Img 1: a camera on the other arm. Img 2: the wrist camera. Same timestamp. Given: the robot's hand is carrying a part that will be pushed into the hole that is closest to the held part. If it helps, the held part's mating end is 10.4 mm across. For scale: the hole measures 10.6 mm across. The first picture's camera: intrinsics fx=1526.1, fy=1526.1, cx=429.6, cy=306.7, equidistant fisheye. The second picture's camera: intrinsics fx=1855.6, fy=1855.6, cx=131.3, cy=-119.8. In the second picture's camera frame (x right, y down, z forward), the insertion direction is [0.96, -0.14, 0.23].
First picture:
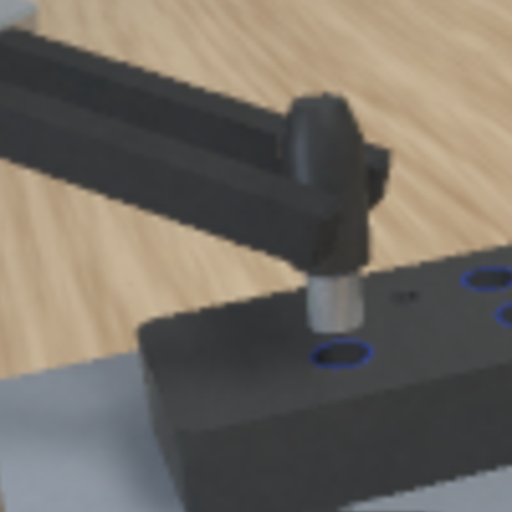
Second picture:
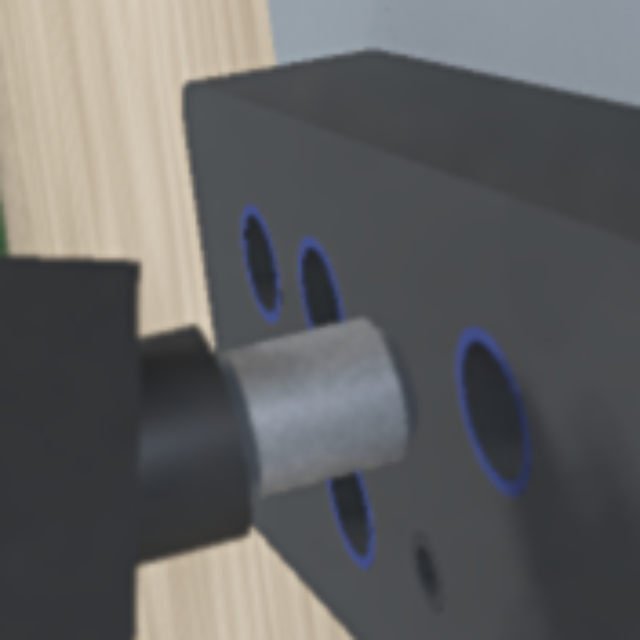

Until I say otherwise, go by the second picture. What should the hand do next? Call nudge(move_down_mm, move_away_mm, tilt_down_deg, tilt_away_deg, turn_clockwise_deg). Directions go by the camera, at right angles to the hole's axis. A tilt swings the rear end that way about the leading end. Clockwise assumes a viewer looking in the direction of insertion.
nudge(3.3, 2.5, -2, -3, 0)
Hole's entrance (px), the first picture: (341, 354)
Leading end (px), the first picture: (337, 329)
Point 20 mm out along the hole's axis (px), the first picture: (331, 260)
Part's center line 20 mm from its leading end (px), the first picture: (328, 230)
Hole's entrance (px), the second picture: (492, 410)
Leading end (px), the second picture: (399, 383)
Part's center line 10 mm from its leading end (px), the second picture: (270, 416)
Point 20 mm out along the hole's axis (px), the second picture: (240, 467)
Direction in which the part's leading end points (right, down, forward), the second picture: [0.96, -0.18, 0.20]
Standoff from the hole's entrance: 7.5 mm
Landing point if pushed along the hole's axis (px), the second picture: (492, 363)
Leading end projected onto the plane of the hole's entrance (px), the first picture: (341, 364)

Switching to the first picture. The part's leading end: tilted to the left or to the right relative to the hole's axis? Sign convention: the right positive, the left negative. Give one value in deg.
-1
